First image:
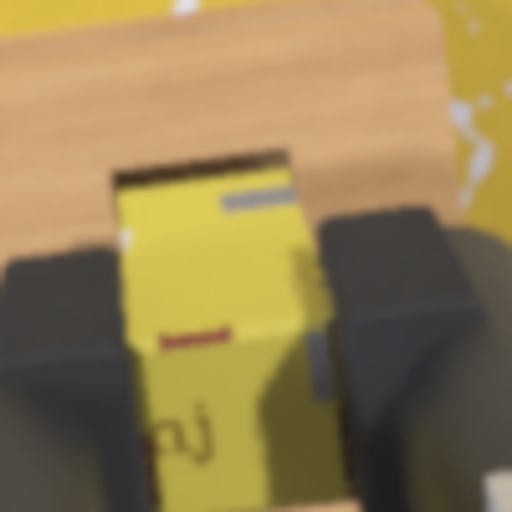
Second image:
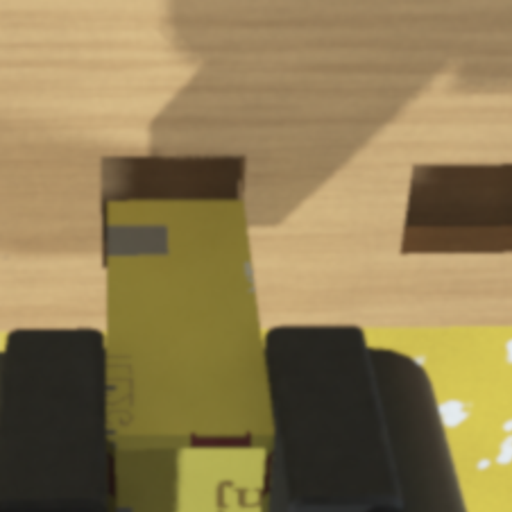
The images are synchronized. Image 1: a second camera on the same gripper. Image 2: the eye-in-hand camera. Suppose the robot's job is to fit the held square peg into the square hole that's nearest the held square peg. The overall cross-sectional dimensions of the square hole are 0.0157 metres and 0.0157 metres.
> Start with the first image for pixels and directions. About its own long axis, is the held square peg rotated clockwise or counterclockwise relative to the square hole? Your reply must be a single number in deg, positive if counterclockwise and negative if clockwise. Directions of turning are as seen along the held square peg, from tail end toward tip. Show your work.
Across its tip, its midline runs from [138, 268] to [287, 248]
Matched to the square hole, that would run from [138, 268] to [287, 248]
So it's rolled about 0°
Answer: 0
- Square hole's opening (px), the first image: [210, 244]
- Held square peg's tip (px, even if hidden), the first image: [212, 258]
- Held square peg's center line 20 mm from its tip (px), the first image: [229, 347]
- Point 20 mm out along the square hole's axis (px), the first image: [225, 328]
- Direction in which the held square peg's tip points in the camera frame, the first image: [0.01, -0.22, 0.98]
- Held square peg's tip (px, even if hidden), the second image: [174, 248]
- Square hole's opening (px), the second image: [172, 213]
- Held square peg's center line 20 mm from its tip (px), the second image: [182, 380]
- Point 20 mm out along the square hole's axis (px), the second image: [180, 337]
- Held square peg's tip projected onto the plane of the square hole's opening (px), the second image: [172, 218]
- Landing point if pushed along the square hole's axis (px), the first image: [209, 237]
